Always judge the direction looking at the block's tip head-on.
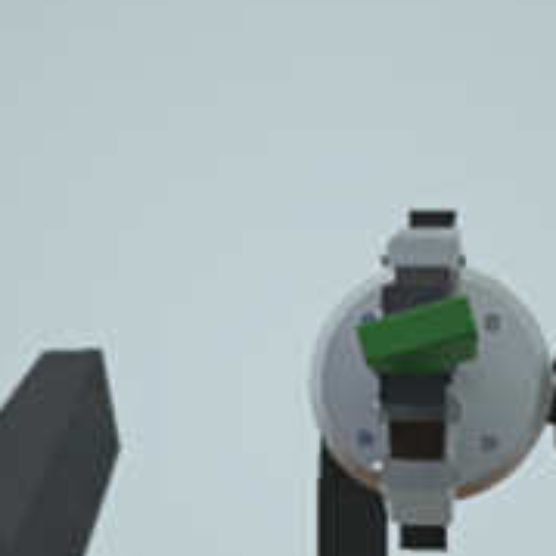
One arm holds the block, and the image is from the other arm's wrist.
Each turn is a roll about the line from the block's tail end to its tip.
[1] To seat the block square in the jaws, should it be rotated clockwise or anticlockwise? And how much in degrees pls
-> Clockwise, 17 degrees

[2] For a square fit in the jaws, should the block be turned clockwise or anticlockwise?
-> Clockwise
